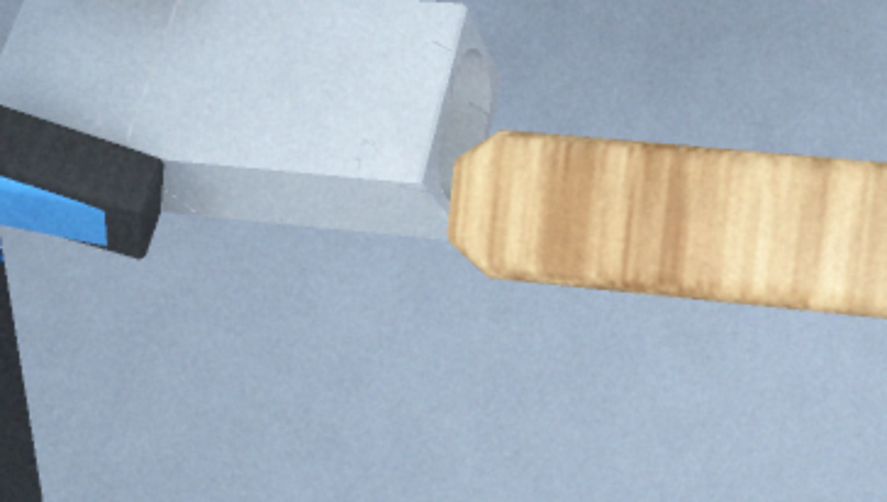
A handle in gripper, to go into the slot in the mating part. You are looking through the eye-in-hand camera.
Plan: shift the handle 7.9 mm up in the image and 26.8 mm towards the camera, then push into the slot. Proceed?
Not yet. That move goes the wrong way. Twist the handle 18° clockwise, as seen from its rear end. Move the handle 7.9 mm up in the image and 26.8 mm away from the camera. Then guide it straight in.
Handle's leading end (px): (456, 200)
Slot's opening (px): (465, 126)
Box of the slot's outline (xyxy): [438, 48, 490, 204]
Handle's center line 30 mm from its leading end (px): (767, 229)
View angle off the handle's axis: 67°
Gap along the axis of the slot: 10.7 mm
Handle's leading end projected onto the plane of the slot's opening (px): (351, 190)
